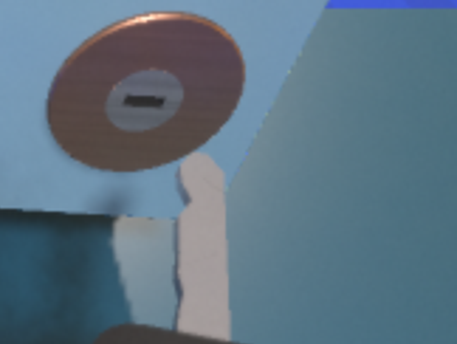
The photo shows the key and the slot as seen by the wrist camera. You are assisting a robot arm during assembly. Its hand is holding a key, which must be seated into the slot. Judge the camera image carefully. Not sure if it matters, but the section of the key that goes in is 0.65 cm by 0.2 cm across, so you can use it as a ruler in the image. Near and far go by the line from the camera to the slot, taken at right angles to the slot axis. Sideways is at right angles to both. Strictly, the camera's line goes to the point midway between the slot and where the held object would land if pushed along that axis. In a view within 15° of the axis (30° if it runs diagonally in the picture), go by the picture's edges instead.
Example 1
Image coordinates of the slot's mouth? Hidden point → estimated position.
(143, 101)

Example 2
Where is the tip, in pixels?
(197, 157)

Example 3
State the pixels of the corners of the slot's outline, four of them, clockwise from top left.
(125, 94), (166, 97), (161, 108), (121, 105)

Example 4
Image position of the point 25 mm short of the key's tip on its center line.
(199, 299)

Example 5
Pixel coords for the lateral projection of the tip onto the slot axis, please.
(174, 179)

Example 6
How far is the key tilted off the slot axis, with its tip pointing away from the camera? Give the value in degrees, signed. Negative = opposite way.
-4

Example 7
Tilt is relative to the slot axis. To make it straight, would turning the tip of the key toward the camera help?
No

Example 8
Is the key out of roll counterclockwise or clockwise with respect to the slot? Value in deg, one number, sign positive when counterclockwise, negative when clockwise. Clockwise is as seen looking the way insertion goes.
1

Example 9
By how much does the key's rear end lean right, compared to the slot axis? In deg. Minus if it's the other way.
-15

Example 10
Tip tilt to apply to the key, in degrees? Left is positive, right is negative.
+15°

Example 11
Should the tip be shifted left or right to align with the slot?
left

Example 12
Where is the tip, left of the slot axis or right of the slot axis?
right

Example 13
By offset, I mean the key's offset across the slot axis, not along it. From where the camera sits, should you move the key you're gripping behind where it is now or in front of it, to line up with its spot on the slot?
Behind

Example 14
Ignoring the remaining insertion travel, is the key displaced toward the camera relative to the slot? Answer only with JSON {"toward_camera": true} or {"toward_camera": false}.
{"toward_camera": true}

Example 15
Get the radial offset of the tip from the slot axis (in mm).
5 mm
